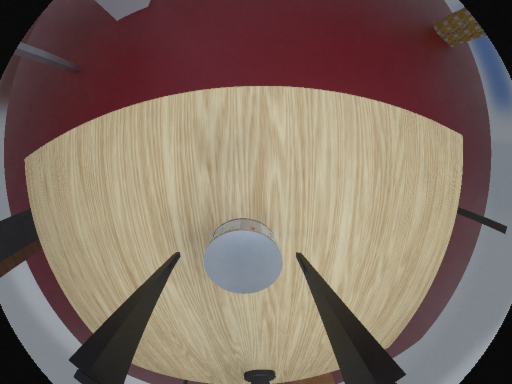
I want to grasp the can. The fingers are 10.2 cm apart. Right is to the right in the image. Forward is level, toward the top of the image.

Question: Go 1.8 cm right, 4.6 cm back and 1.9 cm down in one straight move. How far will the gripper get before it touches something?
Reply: All the way
